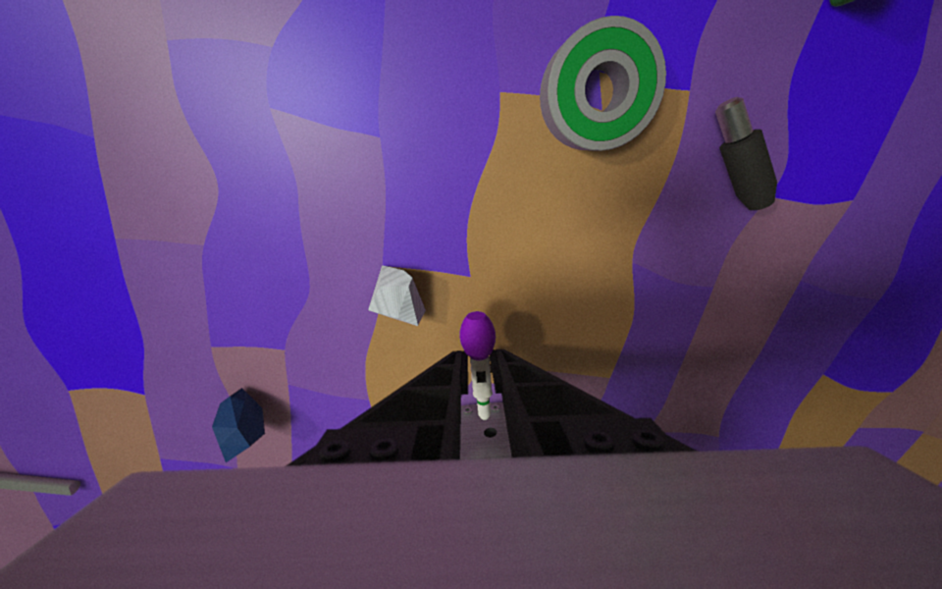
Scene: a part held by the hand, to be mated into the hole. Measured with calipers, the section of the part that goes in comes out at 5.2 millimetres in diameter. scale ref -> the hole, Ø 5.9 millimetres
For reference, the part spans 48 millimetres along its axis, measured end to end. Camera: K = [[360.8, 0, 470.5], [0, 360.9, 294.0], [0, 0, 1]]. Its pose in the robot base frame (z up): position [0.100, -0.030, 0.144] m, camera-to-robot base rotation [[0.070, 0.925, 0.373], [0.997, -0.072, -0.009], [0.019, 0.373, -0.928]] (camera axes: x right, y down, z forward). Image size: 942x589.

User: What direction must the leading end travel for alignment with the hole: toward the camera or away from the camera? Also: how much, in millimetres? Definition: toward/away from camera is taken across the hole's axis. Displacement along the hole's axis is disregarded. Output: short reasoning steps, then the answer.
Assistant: Leading end at (484, 417), hole at (490, 432)
Gap along the axis ≈ 9.4 mm
Pushed straight in, it lands at (486, 434)
Its miss has a component of 1.4 px toward the camera
Scale that way ≈ 1.69 px/mm
Offset = 1.4 / 1.69 = 0.8 mm
Final answer: away, 0.8 mm
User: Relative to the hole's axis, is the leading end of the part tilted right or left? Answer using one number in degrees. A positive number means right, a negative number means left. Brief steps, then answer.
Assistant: Leading end at (484, 417)
30 mm back along its center line: (479, 356)
If it were straight, that would be at (478, 355)
The difference has a component of 0.6 px right
At about 2.56 px/mm, that's 0.6 / 2.56 = 0.2 mm
Its rear end leans asin(0.2 / 30) = 0° that way
Final answer: 0
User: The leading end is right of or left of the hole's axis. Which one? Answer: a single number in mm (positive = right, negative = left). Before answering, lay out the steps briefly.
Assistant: Leading end at (484, 417), hole at (490, 432)
Gap along the axis ≈ 9.4 mm
Pushed straight in, it lands at (486, 434)
Its miss has a component of 3.9 px left
Scale that way ≈ 2.31 px/mm
Offset = 3.9 / 2.31 = 1.7 mm
Final answer: -1.7
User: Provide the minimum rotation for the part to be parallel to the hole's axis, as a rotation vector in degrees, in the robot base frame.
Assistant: [0, -2, 0]
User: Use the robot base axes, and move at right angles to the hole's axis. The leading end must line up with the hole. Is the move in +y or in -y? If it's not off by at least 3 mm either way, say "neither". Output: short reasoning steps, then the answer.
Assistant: Move right ≈ 1.7 mm, along [-0.02, 1.00, -0.01]
Move away from the camera ≈ 0.8 mm, along [0.00, -0.01, -1.00]
y: 1.7 × 1.0 + 0.8 × -0.01 = 1.7 mm
Final answer: neither
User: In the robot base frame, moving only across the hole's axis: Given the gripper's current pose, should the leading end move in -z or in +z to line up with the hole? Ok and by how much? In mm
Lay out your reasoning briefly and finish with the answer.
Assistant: Move right ≈ 1.7 mm, along [-0.02, 1.00, -0.01]
Move away from the camera ≈ 0.8 mm, along [0.00, -0.01, -1.00]
z: 1.7 × -0.01 + 0.8 × -1.0 = -0.8 mm
Final answer: -z, 0.8 mm
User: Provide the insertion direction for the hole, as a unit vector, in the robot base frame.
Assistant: [1.00, 0.02, 0.00]
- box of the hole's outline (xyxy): [483, 427, 497, 437]
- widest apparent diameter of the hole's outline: 14 px
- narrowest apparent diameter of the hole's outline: 10 px
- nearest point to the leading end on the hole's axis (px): (488, 415)
